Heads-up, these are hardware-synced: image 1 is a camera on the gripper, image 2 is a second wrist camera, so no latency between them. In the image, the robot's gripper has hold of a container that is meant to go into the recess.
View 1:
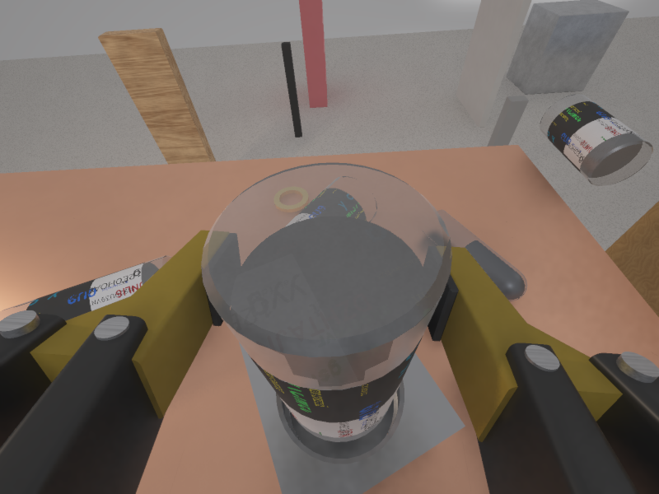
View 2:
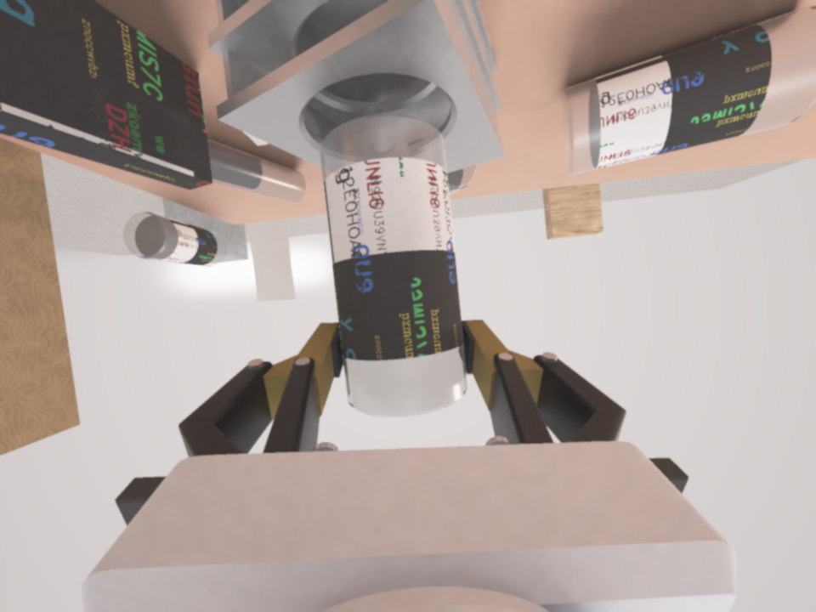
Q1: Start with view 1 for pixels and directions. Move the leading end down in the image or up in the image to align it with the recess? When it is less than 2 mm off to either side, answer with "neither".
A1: neither
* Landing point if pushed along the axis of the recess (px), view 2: (380, 129)
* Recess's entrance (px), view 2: (379, 129)
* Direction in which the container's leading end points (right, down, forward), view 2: [-0.10, -0.99, -0.04]
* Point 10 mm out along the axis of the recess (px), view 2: (382, 153)
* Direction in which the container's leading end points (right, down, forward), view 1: [0.05, 0.64, 0.76]
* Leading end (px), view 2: (382, 147)
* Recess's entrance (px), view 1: (339, 384)
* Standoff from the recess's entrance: 7.3 mm
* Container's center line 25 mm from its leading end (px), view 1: (336, 361)
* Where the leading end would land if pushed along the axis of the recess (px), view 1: (339, 383)
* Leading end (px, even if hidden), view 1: (338, 379)

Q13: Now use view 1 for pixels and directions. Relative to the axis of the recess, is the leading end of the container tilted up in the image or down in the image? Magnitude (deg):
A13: 0°
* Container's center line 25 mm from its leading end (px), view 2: (388, 207)
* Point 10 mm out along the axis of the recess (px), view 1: (339, 378)
